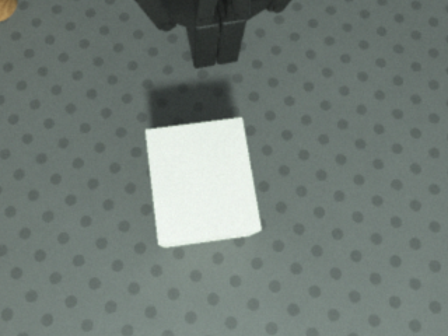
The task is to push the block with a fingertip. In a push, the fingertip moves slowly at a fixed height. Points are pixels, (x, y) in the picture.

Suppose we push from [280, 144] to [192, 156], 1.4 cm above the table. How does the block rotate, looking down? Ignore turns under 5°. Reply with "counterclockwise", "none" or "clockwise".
counterclockwise
